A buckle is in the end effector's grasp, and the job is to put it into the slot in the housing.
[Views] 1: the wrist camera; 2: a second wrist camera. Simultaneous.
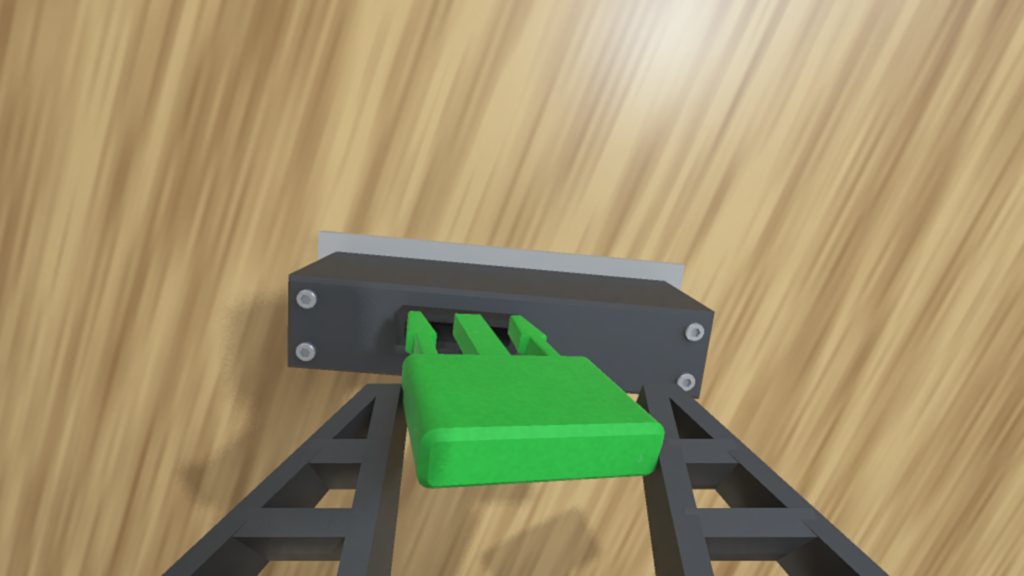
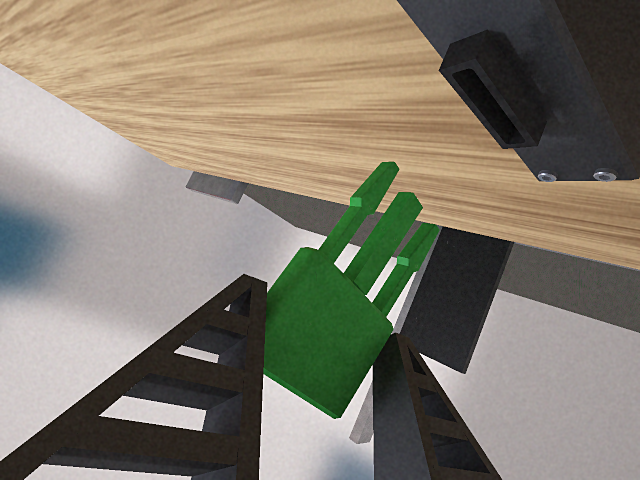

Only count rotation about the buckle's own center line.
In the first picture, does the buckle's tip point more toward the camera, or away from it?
away

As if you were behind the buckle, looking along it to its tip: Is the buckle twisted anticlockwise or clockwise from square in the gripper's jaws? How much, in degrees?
7 degrees clockwise

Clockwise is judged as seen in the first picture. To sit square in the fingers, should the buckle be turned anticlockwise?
yes

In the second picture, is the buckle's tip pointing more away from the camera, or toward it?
away

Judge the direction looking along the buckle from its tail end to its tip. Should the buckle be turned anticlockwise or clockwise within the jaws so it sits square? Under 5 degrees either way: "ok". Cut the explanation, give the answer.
anticlockwise

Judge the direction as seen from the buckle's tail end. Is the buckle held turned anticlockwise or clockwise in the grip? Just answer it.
clockwise
